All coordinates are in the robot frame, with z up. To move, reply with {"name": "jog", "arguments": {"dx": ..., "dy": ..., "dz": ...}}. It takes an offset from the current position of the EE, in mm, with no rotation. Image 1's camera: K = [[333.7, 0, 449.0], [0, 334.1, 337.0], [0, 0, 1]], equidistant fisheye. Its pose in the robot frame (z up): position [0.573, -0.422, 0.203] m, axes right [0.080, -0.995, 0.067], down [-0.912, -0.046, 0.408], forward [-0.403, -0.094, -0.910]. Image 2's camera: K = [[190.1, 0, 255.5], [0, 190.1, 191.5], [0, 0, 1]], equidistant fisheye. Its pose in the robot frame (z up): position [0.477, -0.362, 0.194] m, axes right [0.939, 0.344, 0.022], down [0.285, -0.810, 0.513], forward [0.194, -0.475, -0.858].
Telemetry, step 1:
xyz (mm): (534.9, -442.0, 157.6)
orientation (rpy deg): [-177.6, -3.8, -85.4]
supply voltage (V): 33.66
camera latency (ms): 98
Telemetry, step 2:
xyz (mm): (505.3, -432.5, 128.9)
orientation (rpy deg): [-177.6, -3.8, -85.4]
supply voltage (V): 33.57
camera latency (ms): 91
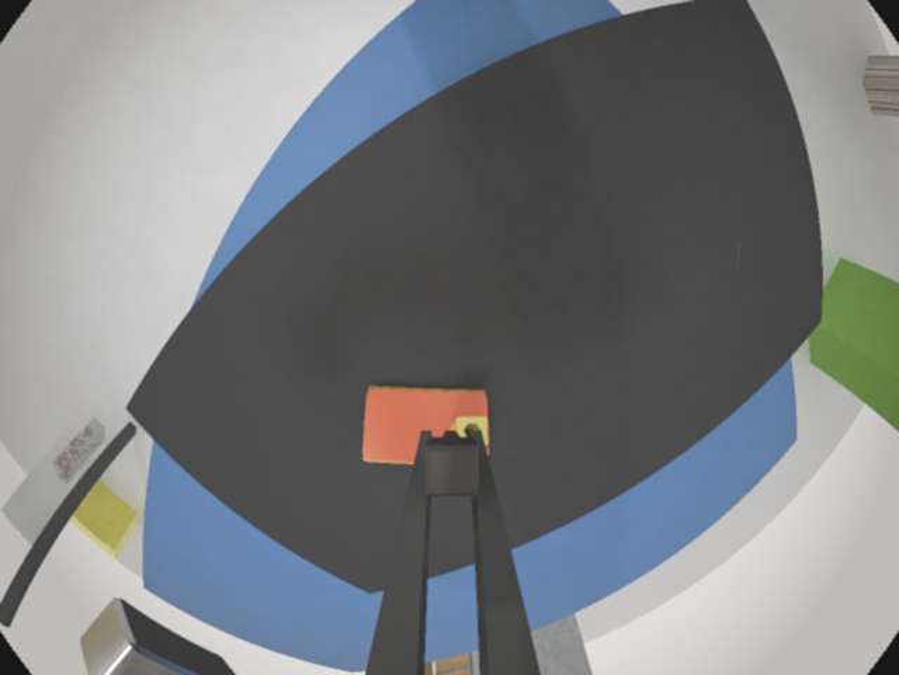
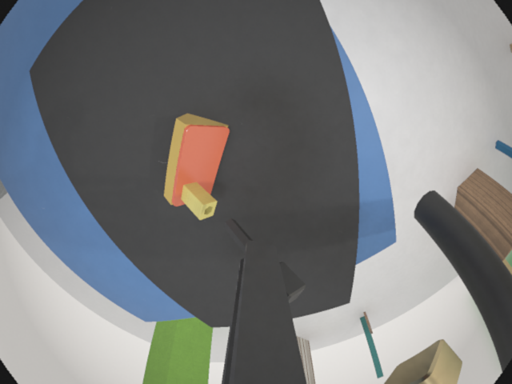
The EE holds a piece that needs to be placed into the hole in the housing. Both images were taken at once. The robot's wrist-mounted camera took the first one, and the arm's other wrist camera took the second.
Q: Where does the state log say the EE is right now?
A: (505.3, -432.5, 128.9)

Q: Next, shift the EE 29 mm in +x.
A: {"name": "jog", "arguments": {"dx": 29.0, "dy": 0.0, "dz": 0.0}}

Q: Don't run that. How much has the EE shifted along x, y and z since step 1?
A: (-29.6, 9.5, -28.7)
